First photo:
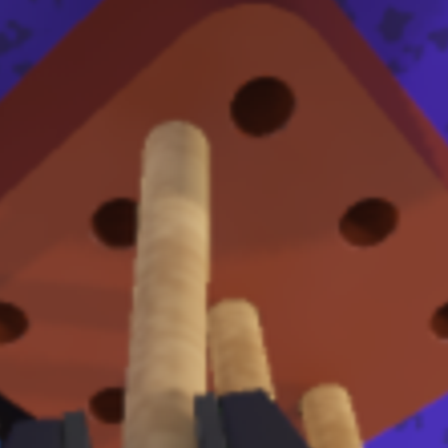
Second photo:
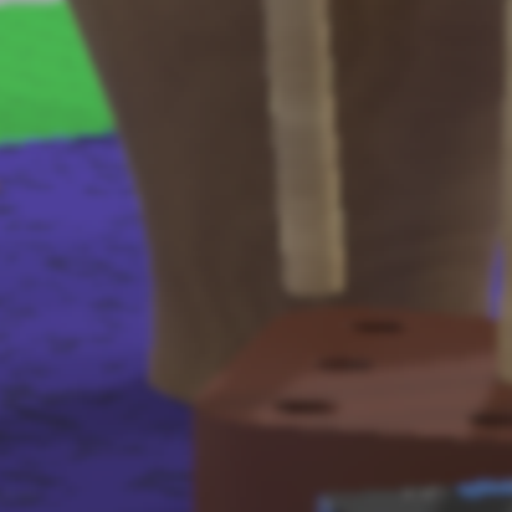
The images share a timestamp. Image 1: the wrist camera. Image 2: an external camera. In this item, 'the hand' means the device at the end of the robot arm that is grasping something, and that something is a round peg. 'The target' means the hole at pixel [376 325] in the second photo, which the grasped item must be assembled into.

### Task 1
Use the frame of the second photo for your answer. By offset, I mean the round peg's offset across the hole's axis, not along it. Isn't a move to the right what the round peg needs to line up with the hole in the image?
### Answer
Yes
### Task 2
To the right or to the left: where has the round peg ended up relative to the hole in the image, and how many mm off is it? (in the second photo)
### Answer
To the left, 8 mm
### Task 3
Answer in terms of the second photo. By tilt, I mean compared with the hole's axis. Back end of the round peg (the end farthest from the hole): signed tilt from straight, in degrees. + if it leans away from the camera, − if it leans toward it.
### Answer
-4°
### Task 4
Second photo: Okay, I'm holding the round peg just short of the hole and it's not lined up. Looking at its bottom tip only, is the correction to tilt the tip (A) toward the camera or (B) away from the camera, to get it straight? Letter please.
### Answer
A
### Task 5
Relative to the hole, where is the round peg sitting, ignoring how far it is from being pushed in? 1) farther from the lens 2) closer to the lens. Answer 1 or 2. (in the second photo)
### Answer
2
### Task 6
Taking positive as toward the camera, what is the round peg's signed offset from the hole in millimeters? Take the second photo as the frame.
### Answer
+8 mm
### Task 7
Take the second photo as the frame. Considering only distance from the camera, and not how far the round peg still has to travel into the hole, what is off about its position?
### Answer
It is too close to the camera
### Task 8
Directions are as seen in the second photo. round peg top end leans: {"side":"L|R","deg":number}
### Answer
{"side":"L","deg":5}
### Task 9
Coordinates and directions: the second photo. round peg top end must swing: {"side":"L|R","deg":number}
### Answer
{"side":"R","deg":5}
